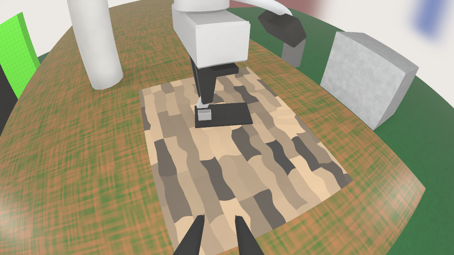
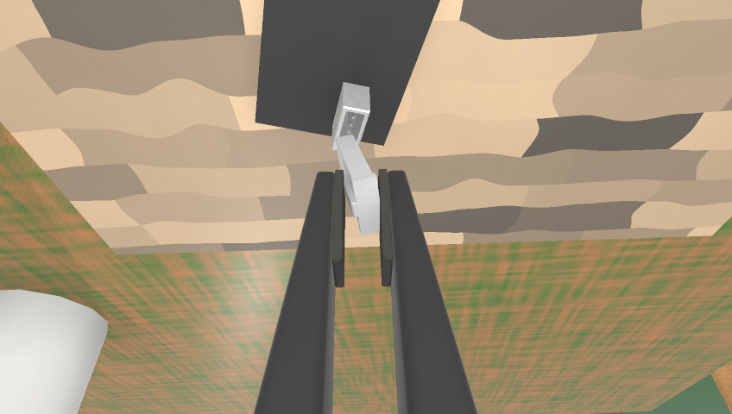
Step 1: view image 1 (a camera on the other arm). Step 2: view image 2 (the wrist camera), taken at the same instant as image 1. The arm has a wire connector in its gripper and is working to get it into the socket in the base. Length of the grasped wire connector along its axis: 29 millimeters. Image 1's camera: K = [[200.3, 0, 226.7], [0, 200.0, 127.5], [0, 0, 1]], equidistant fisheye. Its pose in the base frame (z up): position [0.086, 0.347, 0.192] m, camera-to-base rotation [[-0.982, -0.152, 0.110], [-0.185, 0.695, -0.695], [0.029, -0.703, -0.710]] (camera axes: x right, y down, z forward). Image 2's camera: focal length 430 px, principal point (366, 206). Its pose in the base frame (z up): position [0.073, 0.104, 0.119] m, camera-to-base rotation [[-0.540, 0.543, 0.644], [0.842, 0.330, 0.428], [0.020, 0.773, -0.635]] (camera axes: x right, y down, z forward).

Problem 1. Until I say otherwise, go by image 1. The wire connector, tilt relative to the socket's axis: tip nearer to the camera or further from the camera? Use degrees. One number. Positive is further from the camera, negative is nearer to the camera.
7

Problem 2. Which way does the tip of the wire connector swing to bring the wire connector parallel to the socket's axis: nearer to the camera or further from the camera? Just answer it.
nearer

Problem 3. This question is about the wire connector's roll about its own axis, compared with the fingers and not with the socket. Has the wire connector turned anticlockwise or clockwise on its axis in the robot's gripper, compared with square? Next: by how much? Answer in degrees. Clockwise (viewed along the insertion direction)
anticlockwise, 7 degrees

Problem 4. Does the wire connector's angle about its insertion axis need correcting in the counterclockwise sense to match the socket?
No.

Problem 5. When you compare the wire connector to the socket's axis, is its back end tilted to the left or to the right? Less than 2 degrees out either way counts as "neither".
right
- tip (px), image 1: (201, 106)
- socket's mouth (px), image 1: (204, 111)
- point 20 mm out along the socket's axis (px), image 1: (203, 99)
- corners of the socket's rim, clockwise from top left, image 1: (198, 110), (209, 109), (210, 112), (198, 113)
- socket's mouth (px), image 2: (350, 131)
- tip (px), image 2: (347, 158)
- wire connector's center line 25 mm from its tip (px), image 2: (365, 199)
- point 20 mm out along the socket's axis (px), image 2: (349, 178)
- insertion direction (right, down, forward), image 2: [-0.02, -0.77, 0.63]
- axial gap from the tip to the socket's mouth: 8.6 mm
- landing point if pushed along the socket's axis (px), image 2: (347, 139)
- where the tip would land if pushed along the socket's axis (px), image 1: (202, 111)

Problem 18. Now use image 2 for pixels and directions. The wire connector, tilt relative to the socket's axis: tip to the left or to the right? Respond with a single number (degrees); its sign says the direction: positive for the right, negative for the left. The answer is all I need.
-11

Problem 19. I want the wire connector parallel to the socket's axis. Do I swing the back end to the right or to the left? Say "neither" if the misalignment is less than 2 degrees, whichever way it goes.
left

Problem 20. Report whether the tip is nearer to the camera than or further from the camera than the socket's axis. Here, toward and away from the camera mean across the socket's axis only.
further

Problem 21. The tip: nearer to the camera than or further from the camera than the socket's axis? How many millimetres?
further, 2.9 mm
